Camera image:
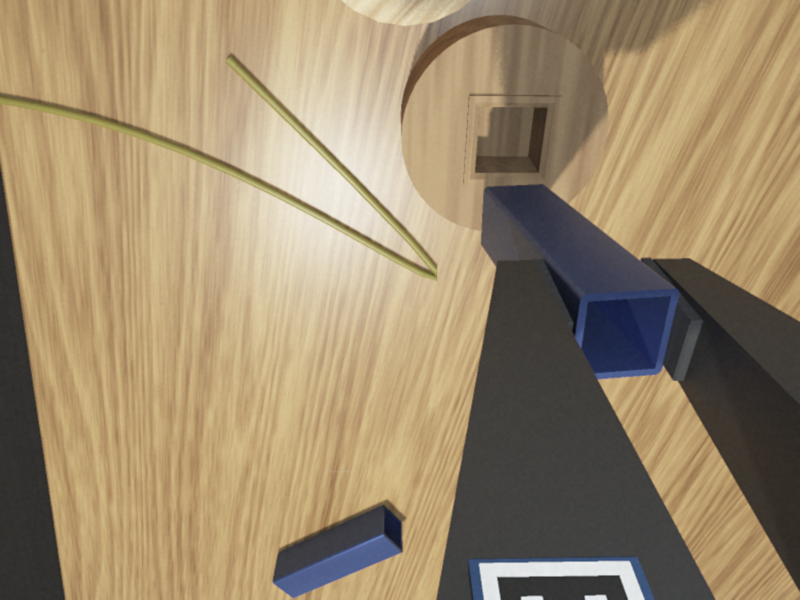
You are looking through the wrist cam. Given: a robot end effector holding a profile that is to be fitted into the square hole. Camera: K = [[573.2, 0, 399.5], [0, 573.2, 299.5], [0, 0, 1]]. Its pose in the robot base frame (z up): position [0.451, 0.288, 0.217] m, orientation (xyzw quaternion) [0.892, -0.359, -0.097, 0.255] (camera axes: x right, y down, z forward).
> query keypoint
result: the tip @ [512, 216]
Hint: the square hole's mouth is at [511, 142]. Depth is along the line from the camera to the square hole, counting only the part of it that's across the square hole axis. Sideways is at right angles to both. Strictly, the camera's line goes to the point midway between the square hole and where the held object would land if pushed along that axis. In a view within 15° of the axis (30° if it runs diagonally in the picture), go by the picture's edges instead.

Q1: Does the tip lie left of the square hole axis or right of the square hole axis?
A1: Left
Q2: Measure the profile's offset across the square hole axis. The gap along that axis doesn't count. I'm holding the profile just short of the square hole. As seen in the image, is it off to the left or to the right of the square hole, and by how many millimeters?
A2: To the left, 9.9 mm
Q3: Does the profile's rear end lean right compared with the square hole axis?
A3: Yes
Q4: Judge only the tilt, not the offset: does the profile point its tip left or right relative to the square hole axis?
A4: Left
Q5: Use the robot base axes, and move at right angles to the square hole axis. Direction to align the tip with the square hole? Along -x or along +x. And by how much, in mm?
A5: +x, 13.3 mm
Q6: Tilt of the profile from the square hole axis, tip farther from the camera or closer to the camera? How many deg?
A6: Farther, 1°
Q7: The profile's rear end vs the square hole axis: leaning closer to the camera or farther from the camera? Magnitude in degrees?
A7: Closer, 1°
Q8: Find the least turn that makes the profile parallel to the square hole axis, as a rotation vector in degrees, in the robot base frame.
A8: [0, -8, 0]
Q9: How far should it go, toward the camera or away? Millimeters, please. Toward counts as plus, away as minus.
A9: +16.0 mm
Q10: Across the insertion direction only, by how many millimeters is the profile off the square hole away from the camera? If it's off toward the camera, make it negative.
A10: +16.0 mm
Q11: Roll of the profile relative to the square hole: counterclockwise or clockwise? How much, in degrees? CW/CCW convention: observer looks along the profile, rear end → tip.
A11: Counterclockwise, 1°
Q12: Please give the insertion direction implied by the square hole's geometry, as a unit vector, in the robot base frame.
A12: [0.00, 0.00, -1.00]
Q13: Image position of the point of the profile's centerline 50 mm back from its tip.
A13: [572, 281]
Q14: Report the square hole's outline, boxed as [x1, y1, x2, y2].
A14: [475, 108, 549, 174]
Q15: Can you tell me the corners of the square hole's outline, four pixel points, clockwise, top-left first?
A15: [480, 108], [549, 108], [539, 174], [475, 174]
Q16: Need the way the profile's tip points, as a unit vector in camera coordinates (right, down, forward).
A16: [-0.11, -0.44, 0.89]
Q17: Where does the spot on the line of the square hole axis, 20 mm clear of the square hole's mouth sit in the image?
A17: [522, 162]
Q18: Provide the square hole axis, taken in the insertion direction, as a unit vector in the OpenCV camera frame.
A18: [-0.01, -0.52, 0.85]
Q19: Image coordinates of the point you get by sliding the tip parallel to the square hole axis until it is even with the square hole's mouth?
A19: [504, 197]
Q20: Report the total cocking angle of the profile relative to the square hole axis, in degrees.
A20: 8°
